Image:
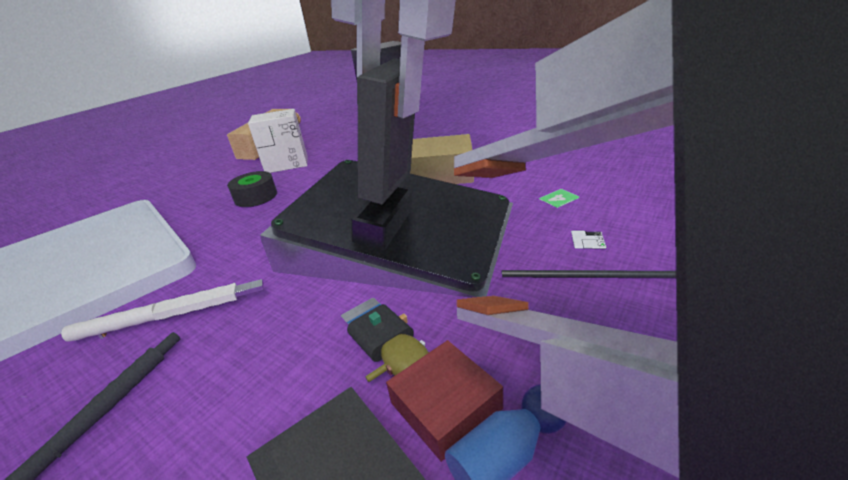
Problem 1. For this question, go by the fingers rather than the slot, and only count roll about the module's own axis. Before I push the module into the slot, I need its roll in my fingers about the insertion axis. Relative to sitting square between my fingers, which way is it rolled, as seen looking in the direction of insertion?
Counterclockwise
